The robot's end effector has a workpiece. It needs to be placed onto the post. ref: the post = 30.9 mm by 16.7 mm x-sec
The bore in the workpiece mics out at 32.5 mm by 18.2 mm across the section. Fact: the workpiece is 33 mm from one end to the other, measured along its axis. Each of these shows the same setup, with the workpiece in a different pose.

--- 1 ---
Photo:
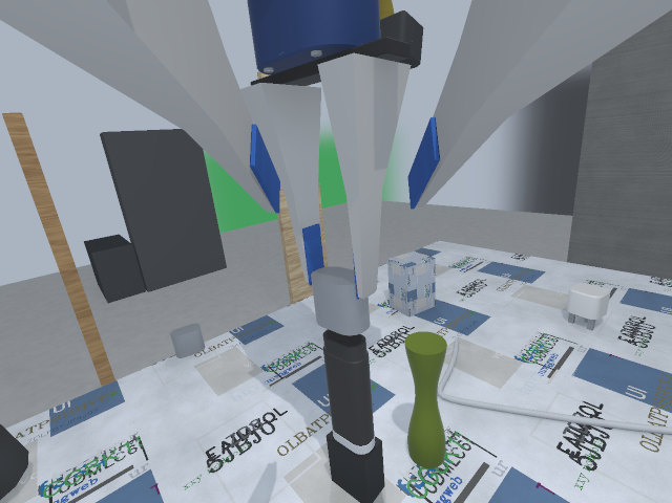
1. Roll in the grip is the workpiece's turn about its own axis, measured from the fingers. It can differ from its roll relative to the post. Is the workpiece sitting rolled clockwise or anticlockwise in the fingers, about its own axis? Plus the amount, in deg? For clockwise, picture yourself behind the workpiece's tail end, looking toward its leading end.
0°

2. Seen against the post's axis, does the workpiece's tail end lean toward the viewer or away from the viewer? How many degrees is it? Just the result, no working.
0°

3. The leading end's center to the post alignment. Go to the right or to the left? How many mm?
0.0 mm

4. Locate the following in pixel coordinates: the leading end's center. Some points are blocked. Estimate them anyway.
(342, 322)

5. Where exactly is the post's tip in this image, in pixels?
(343, 336)

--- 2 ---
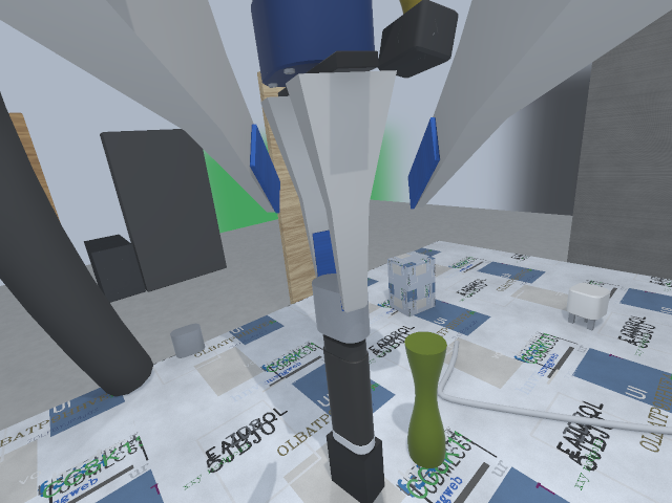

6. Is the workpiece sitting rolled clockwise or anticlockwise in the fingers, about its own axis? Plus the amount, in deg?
anticlockwise, 26°

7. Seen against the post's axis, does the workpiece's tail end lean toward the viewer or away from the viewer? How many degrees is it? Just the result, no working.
0°

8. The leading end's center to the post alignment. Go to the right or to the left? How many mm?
right, 0.2 mm

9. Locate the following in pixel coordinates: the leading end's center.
(342, 329)

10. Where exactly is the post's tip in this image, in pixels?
(343, 336)

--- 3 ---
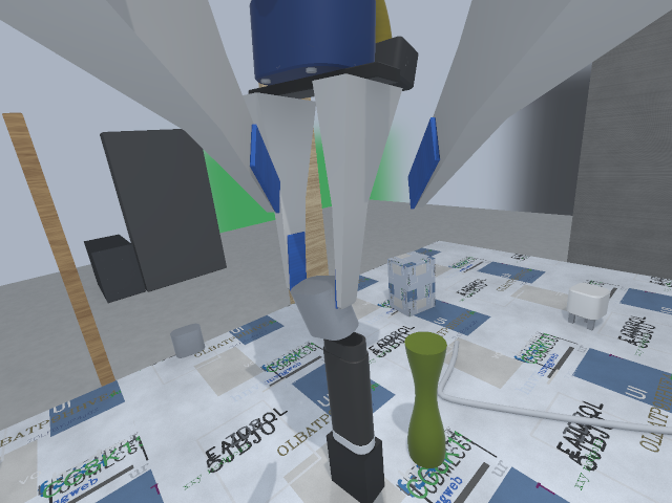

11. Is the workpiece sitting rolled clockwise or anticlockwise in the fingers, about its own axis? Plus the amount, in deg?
anticlockwise, 2°

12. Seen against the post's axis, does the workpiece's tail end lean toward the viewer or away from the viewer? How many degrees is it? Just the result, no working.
away, 1°

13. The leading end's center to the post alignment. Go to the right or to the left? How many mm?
right, 6.0 mm

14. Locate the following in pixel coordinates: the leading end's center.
(333, 328)

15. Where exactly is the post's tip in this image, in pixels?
(343, 336)

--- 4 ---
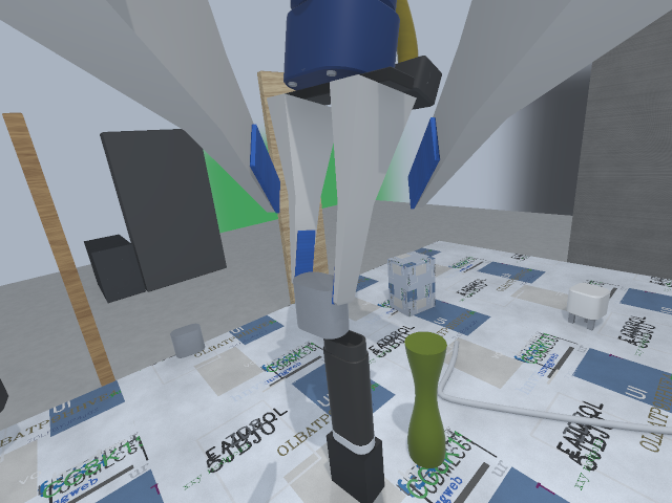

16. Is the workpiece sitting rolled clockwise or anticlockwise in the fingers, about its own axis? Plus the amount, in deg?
anticlockwise, 10°

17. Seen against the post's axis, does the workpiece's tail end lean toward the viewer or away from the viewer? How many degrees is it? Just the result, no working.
toward, 1°

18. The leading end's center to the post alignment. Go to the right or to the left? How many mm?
right, 13.1 mm

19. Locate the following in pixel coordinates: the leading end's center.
(322, 326)

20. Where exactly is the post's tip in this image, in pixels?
(343, 336)

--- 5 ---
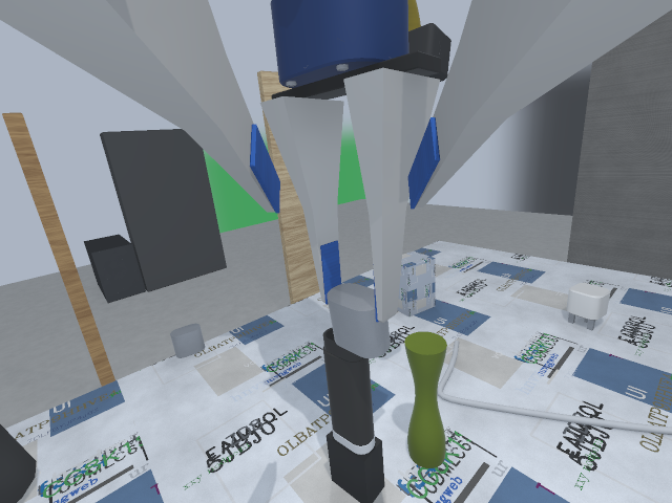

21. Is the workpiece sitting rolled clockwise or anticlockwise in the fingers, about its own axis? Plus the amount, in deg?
0°

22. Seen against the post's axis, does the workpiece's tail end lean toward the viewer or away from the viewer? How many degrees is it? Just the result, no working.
toward, 6°

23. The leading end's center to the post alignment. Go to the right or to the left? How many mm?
left, 11.1 mm

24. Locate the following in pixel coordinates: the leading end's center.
(361, 341)

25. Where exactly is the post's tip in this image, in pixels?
(343, 336)

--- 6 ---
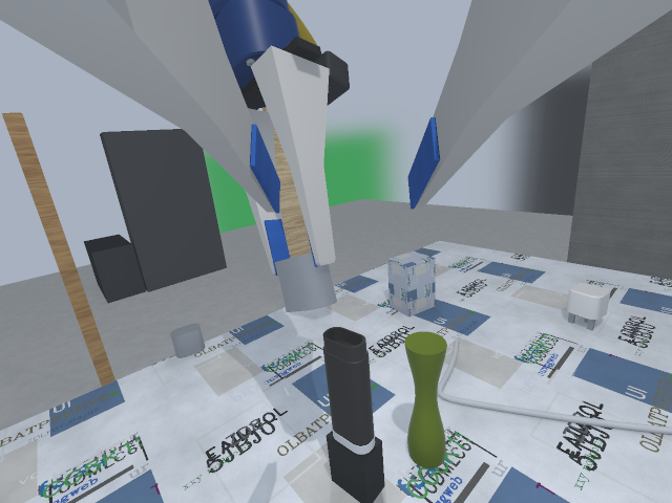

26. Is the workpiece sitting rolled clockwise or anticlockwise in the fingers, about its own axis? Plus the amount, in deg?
anticlockwise, 1°

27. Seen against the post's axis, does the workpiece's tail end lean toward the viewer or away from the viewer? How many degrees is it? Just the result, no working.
away, 20°

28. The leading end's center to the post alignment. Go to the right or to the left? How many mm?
right, 18.9 mm

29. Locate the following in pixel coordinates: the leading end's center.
(311, 306)

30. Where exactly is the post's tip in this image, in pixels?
(343, 336)

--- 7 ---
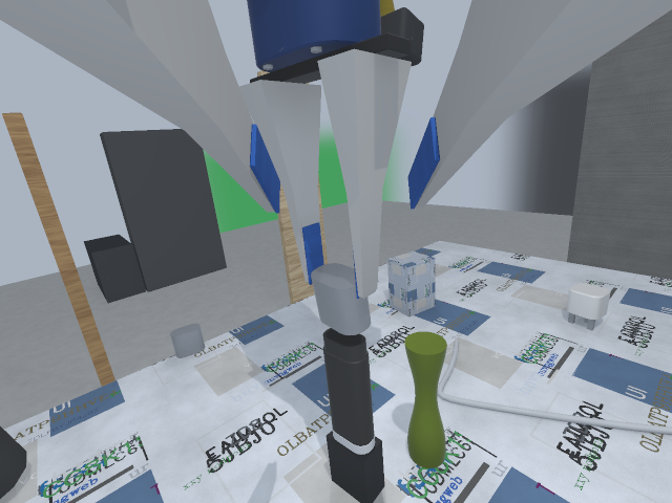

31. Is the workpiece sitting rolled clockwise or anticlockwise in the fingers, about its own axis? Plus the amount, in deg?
clockwise, 8°

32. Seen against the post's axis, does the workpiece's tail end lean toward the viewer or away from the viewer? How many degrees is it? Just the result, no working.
toward, 7°

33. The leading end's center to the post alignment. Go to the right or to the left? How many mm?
left, 1.6 mm

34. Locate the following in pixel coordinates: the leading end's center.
(344, 319)

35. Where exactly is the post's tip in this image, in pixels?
(343, 336)

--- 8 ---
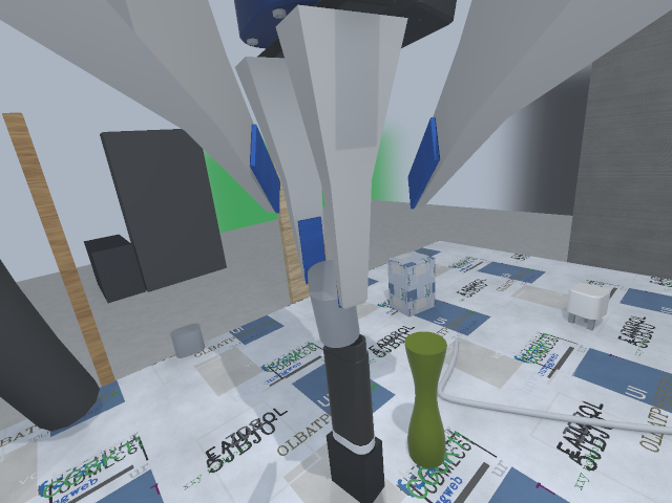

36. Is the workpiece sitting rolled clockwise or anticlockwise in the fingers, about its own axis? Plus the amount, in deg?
clockwise, 26°

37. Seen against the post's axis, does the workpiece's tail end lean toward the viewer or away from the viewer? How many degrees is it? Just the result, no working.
toward, 13°

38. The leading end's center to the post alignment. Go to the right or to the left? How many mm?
right, 2.9 mm

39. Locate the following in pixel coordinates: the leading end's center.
(337, 324)

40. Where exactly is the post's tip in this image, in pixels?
(343, 336)
